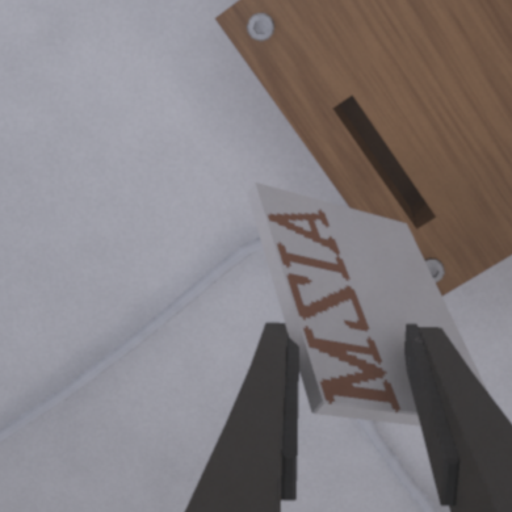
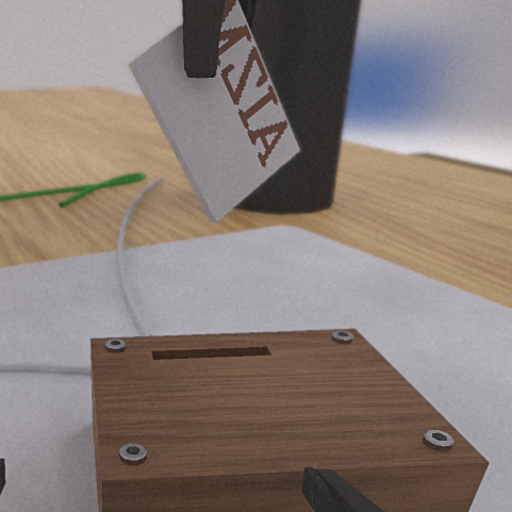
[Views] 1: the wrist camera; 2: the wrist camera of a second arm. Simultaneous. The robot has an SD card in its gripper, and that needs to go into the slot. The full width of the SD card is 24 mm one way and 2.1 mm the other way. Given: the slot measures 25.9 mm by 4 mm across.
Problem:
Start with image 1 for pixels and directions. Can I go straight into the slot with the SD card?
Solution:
Not yet. Tilt the SD card's back end 16.4° to the left and 25.6° toward the top of the picture, pivoting on its leading end. Twist it 27.0° clockwise, as seen from its back end. Shift the SD card 9 mm to the right and 3 mm toward the bottom of the picture. Then guide it straight in.
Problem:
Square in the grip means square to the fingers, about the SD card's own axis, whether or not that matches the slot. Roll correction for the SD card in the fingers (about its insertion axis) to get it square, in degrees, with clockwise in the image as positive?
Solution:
-29.6°
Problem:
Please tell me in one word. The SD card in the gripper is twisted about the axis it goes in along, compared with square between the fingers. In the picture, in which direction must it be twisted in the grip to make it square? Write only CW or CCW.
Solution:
CCW
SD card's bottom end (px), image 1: x=330, y=208
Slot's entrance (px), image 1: x=385, y=163
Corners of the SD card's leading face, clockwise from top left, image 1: x=254, y=181, x=406, y=222, x=397, y=233, x=246, y=193
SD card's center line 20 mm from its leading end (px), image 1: x=378, y=328
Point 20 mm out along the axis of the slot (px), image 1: x=393, y=197
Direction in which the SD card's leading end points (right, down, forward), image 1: [-0.22, -0.68, 0.70]
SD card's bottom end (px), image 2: x=256, y=186
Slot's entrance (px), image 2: x=211, y=353
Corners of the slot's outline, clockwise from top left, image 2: x=151, y=351, x=266, y=346, x=272, y=355, x=153, y=359
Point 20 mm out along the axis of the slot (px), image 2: x=219, y=265
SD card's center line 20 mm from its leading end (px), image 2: x=211, y=90
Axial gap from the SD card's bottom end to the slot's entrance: 34 mm
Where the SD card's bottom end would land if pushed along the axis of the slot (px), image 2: x=237, y=339
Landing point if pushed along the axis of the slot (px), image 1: x=331, y=148
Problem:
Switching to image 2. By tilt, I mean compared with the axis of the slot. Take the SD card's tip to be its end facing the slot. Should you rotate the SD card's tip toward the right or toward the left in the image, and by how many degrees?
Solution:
Toward the left, 30.1°
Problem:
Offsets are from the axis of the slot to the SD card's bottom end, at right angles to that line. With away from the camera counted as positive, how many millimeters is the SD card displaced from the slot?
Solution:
8 mm
